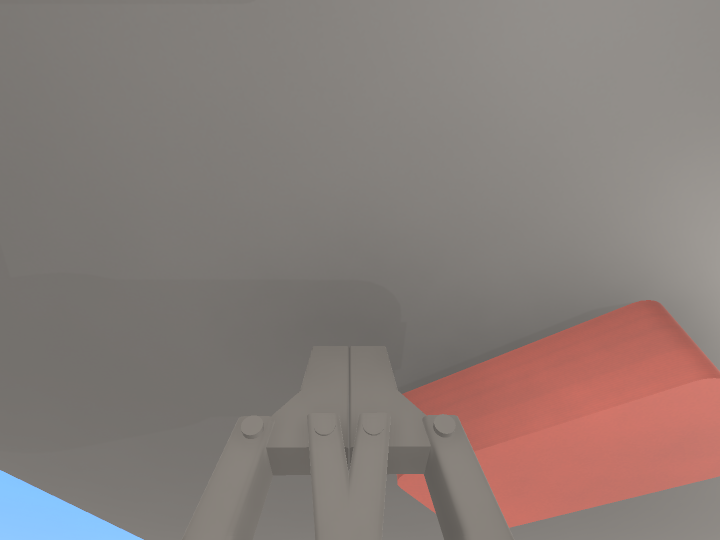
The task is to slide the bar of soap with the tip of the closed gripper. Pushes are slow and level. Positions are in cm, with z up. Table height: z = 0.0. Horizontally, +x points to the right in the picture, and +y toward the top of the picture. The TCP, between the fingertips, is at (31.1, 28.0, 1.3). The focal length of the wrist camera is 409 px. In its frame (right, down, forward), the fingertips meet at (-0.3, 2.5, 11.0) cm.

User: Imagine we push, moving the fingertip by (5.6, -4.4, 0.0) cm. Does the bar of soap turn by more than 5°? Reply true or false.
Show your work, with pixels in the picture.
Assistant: The push goes from (349, 361) to (516, 442).
In the picture, it goes mostly right.
The center of mass is at (549, 433).
The push's line passes below the center of mass.
Pushing right, below the center of mass, turns it counterclockwise.
Answer: true
